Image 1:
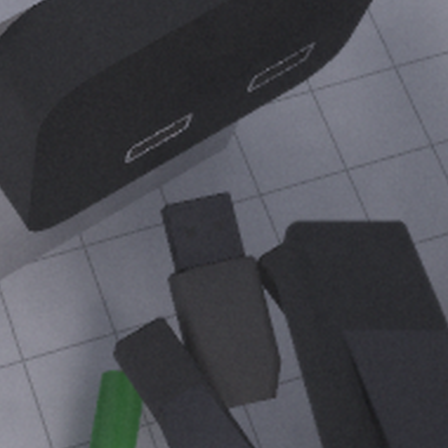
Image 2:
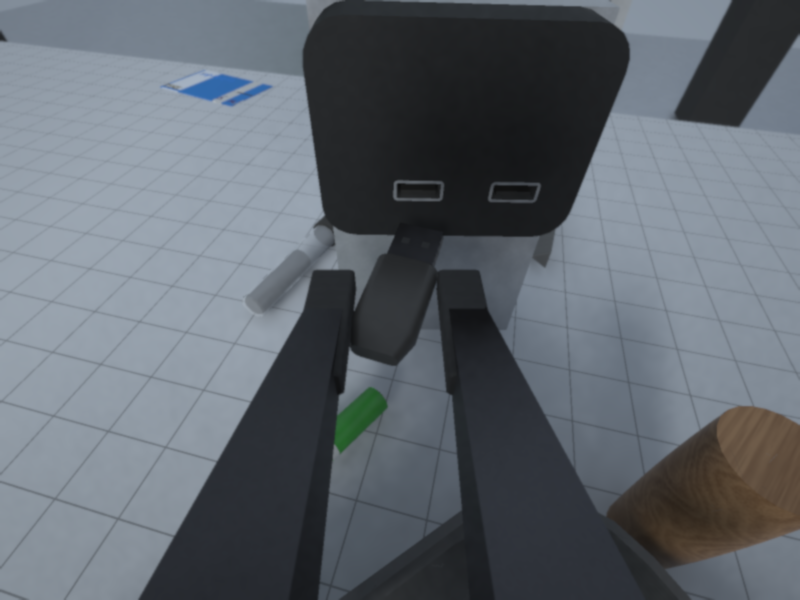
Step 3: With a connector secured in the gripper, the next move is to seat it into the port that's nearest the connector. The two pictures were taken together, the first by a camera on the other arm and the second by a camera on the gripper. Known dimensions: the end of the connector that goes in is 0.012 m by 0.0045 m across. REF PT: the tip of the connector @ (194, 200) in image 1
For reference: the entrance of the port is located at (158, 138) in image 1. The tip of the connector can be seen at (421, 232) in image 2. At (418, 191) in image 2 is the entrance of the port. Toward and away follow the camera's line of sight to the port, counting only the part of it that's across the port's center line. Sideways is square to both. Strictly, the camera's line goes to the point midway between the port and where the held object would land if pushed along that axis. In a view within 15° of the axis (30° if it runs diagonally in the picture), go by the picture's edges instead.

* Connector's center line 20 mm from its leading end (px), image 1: (221, 308)
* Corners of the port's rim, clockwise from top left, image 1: (131, 149), (189, 115), (184, 127), (128, 160)
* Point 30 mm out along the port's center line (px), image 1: (257, 274)
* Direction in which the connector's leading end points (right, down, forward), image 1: [-0.22, -0.97, 0.09]
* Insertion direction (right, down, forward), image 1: [-0.52, -0.81, 0.26]
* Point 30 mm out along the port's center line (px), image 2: (424, 263)
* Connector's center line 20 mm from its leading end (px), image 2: (398, 292)
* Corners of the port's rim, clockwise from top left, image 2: (396, 183), (441, 183), (439, 198), (396, 198)
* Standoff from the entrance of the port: 11.9 mm
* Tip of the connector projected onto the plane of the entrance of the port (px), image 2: (419, 206)
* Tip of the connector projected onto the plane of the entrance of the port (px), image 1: (157, 149)
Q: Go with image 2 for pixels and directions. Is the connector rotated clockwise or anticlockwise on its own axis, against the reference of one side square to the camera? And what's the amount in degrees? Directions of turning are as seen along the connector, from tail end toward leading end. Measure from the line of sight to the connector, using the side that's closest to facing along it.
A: 13 deg anticlockwise
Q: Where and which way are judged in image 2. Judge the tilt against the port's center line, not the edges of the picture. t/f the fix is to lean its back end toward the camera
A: true
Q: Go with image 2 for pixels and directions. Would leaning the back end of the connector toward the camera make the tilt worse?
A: No
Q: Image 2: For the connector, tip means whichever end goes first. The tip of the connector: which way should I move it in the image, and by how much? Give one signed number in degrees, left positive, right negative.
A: 20°
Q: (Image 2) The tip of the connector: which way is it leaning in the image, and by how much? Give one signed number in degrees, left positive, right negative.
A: -20°
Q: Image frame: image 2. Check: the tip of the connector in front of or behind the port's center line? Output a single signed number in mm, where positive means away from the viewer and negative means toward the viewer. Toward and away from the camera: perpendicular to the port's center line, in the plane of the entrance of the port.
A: 5.2
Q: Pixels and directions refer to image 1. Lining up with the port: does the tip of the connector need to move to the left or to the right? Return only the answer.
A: Right
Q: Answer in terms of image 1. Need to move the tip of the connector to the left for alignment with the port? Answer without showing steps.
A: No
